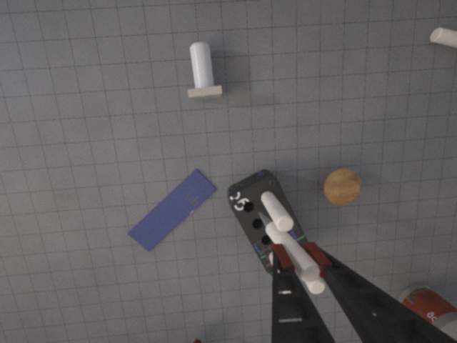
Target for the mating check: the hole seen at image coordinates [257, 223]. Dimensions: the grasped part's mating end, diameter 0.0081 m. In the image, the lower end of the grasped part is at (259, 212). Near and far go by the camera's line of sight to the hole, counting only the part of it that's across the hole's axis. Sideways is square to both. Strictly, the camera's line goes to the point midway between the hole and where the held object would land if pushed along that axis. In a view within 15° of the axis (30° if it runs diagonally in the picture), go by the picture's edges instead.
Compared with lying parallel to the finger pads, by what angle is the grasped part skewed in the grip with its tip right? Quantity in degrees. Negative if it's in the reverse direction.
-8
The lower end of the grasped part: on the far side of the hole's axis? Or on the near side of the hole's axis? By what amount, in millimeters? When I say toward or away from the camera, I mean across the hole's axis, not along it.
near side, 11 mm
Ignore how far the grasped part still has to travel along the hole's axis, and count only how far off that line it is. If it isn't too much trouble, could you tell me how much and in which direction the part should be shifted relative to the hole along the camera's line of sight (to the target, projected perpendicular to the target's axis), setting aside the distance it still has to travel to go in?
11 mm away from the camera
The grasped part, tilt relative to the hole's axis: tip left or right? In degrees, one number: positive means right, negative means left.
-7
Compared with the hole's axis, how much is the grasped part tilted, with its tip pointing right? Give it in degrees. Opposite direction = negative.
-7
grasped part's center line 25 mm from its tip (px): (269, 224)
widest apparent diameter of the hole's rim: 11 px
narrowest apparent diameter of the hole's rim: 10 px
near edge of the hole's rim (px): (255, 219)
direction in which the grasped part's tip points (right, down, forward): [-0.19, -0.21, 0.96]
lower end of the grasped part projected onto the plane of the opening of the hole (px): (258, 210)
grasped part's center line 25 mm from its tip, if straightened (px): (265, 225)
